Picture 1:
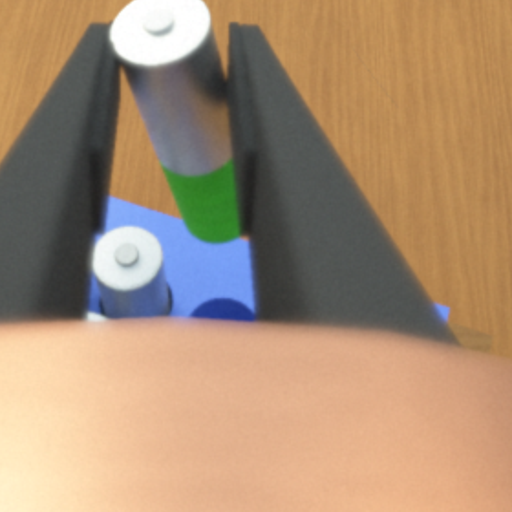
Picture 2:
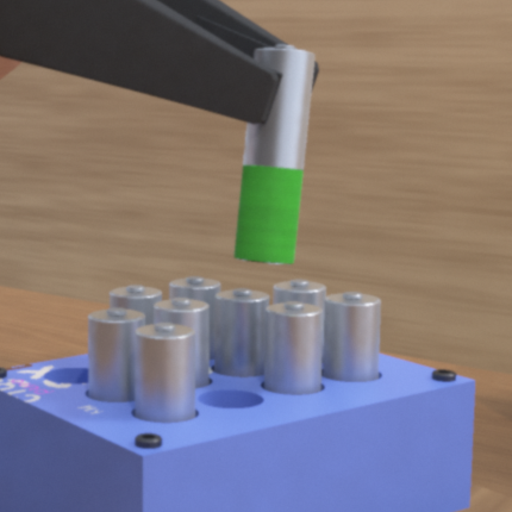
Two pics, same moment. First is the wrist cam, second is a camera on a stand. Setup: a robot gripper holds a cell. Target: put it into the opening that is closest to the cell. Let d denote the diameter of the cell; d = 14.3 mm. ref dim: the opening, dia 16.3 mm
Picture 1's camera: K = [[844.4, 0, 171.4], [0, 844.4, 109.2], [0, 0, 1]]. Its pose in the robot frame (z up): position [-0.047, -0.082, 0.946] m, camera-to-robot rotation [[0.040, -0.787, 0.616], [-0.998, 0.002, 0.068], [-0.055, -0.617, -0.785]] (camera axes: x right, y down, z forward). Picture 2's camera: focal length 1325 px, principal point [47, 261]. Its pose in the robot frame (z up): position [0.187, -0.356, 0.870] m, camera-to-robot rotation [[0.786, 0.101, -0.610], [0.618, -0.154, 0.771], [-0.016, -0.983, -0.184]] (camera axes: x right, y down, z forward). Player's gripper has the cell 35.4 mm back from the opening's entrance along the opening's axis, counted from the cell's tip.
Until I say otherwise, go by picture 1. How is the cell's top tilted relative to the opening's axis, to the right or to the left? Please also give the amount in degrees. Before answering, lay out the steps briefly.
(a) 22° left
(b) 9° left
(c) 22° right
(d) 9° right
Lower end at [220, 211]
50 mm back along its center line: [159, 24]
If it were straight, that would be at [216, 23]
The difference has a component of 57.5 px to the left
At about 7.15 px/mm, that's 57.5 / 7.15 = 8.0 mm
Its top leans asin(8.0 / 50) = 9° that way, so its lower end points to the right
=> b

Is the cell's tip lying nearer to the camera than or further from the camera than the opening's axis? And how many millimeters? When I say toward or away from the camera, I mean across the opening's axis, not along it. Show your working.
Picture 1: lower end at [220, 211], opening at [222, 333]
Picture 2: lower end at [263, 261], opening at [230, 399]
Let g be the gap along the axis, d the offset away from picture 1's camera, and s the offset to the right in picture 1
s ≈ 0.0 mm
In picture 1 it looks 21.8 mm out along the axis: 0.4 g + 0.92 d = 21.8
In picture 2 it looks 32.8 mm out along the axis: 0.96 g - 0.14 d - 0.25 s = 32.8
Solving: g = 35.4 mm, d = 8.3 mm
=> Further, 8.3 mm
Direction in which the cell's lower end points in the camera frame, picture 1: [0.21, 0.62, 0.76]
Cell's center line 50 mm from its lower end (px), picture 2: [284, 51]
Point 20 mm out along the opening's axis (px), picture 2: [231, 320]
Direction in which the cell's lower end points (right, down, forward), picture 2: [-0.09, 0.99, 0.06]
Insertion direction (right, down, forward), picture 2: [0.02, 0.98, 0.18]
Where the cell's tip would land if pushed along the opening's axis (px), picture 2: [261, 404]
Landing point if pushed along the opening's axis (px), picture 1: [222, 296]

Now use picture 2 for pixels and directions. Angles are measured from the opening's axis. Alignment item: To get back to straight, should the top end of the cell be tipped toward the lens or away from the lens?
The top end should be tipped 8° toward the lens.

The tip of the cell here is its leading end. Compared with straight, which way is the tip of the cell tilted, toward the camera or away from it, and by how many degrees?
Toward the camera, 8°

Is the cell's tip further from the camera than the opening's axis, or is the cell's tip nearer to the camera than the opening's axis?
Nearer

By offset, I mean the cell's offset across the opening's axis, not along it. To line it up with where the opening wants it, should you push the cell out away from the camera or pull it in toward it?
Push out
